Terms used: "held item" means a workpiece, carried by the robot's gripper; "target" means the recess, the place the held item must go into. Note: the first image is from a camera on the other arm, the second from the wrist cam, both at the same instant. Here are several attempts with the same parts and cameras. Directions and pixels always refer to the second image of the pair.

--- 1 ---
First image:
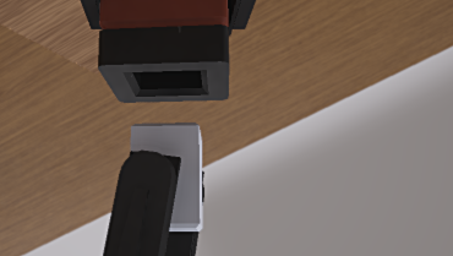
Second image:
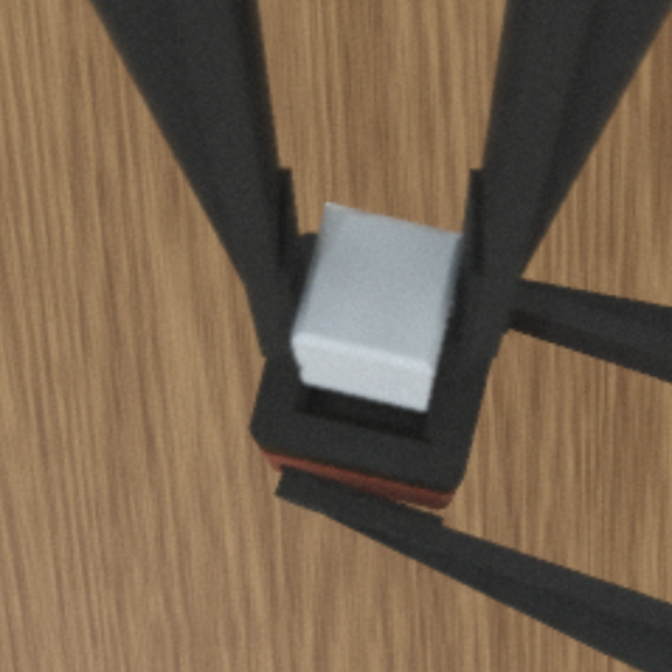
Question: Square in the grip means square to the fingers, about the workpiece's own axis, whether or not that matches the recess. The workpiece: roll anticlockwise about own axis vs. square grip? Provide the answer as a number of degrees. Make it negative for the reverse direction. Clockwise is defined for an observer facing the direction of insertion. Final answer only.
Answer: -13.1
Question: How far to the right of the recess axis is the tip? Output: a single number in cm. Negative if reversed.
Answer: 0.00

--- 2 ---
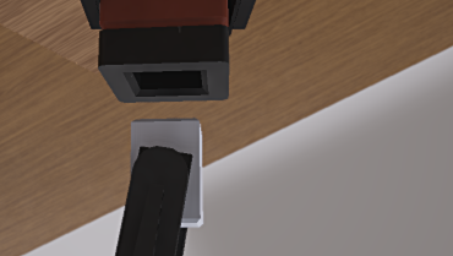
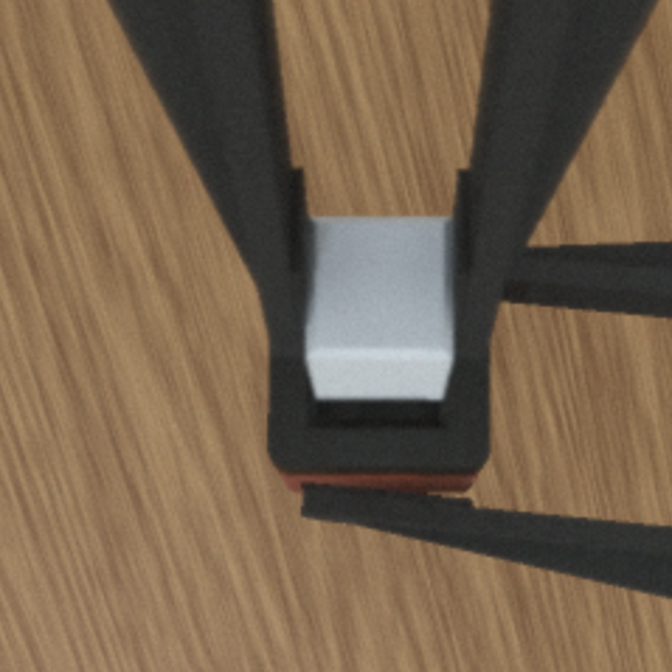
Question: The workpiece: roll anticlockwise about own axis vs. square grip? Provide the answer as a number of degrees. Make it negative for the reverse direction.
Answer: 0.0
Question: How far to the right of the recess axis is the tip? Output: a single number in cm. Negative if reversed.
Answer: 0.00

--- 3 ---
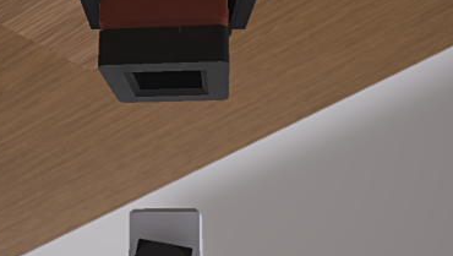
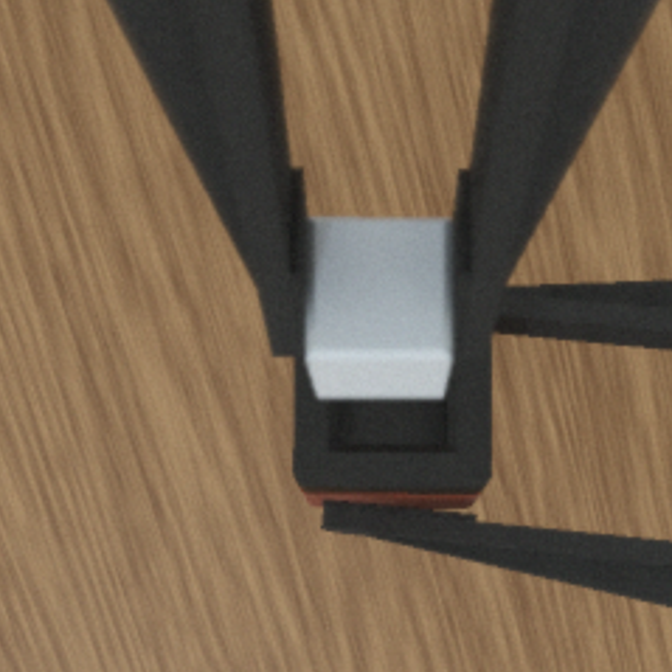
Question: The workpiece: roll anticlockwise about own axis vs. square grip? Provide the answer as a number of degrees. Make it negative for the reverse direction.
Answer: 0.0
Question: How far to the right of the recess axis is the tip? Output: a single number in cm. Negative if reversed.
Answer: -0.17

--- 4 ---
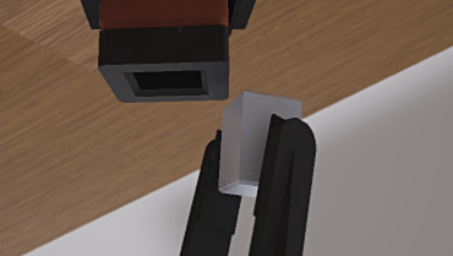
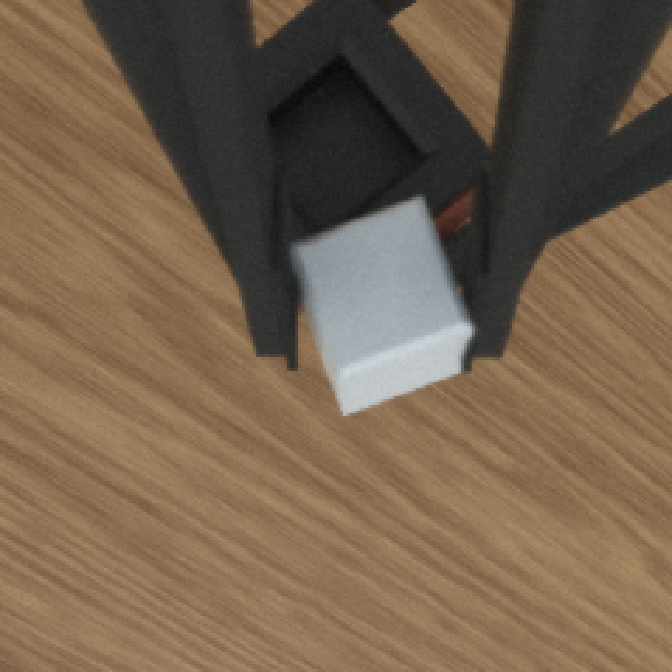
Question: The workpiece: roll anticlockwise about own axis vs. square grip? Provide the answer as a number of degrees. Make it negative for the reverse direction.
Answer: +21.0
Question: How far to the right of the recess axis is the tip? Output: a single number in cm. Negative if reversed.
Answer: +0.58
